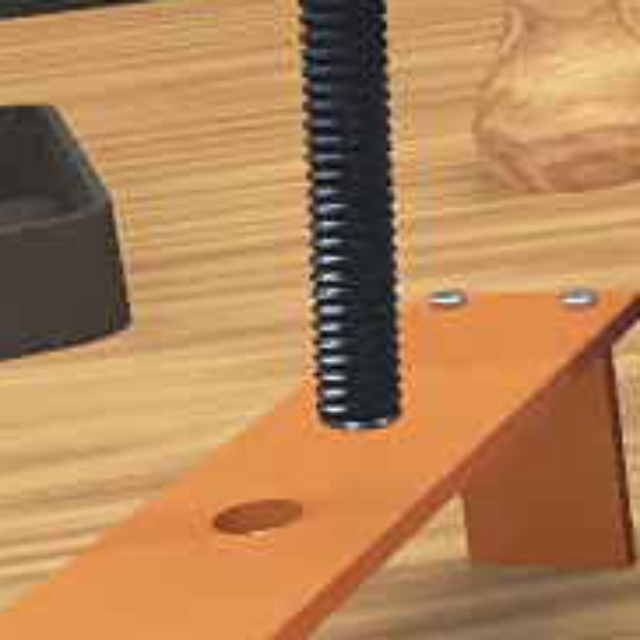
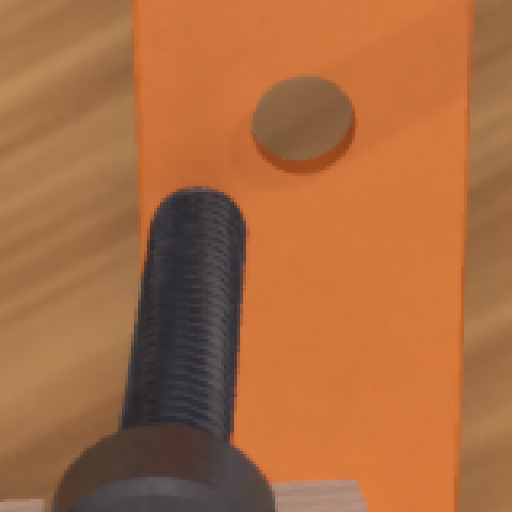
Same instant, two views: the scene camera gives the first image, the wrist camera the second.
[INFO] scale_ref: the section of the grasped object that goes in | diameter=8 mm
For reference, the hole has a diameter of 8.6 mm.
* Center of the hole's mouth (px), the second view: (303, 125)
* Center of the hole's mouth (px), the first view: (258, 516)
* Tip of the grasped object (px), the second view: (198, 229)
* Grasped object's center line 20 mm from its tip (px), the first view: (351, 207)
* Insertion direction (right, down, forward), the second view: [-0.06, -0.53, 0.85]
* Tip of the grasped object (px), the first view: (359, 416)
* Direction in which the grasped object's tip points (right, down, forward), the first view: [0.00, 0.95, 0.32]
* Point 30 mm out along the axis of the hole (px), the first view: (207, 201)
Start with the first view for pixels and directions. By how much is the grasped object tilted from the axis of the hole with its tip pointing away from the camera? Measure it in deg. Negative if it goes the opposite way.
3
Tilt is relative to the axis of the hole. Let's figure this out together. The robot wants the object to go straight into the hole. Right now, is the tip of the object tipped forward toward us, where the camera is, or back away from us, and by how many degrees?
Back away from us, 3 degrees.
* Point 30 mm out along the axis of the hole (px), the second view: (341, 283)
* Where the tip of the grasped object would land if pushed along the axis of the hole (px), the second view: (193, 189)
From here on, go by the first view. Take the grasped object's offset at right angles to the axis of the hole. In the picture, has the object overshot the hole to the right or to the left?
It has overshot to the right.
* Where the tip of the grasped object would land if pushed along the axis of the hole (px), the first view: (371, 498)
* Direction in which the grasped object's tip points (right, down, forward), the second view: [0.05, -0.53, 0.85]
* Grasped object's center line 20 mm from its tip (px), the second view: (186, 342)
